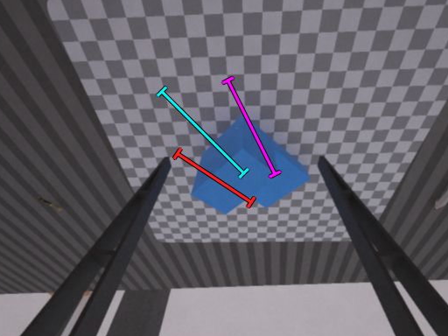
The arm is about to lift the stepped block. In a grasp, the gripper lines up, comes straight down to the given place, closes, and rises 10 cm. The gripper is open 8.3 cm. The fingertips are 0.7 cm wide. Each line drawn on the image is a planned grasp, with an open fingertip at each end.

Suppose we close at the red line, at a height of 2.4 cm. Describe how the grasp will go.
It's held firmly, and lifts cleanly.
